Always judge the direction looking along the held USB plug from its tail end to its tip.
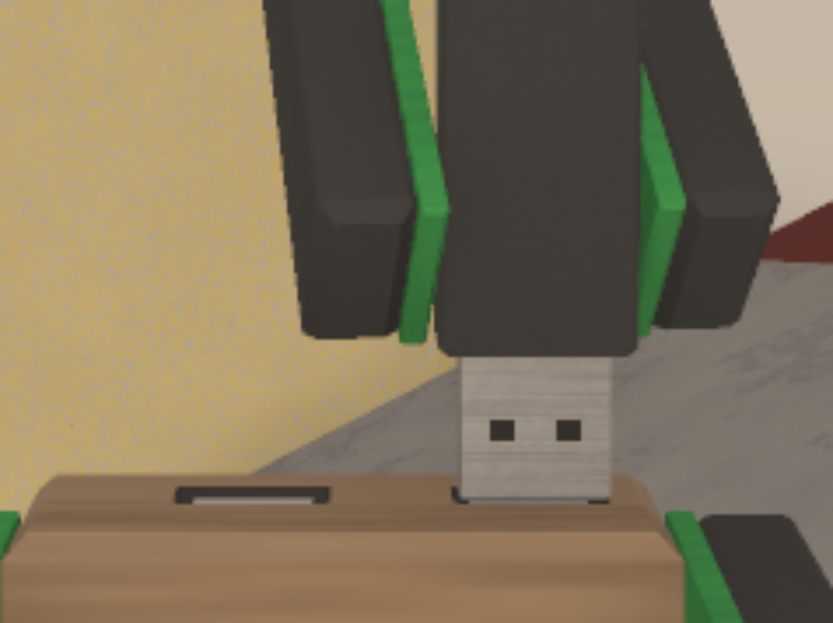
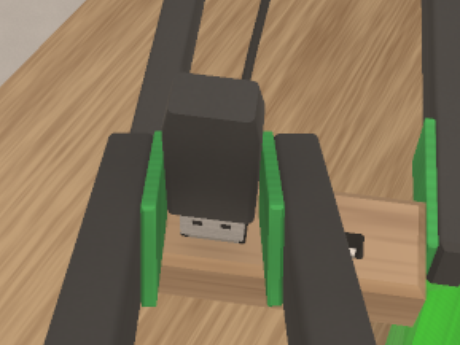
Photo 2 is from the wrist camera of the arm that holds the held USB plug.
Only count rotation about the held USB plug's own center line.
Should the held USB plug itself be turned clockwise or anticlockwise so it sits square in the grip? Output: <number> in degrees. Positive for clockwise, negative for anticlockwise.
-8
